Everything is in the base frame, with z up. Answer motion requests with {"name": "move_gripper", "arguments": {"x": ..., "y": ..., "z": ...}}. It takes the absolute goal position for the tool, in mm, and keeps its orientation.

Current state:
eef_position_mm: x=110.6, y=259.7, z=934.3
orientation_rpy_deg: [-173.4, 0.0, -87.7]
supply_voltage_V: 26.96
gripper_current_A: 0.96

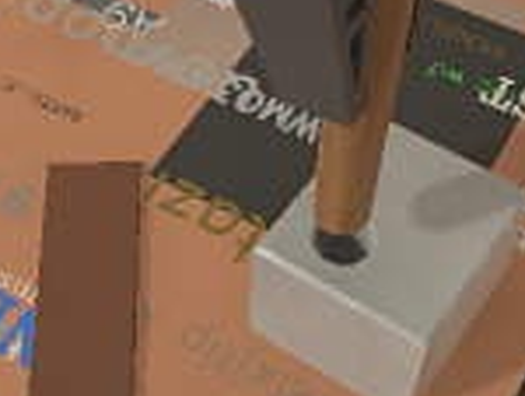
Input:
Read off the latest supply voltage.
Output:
26.96 V

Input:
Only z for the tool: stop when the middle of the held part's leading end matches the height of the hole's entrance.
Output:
{"name": "move_gripper", "arguments": {"x": 110.6, "y": 259.7, "z": 920.6}}
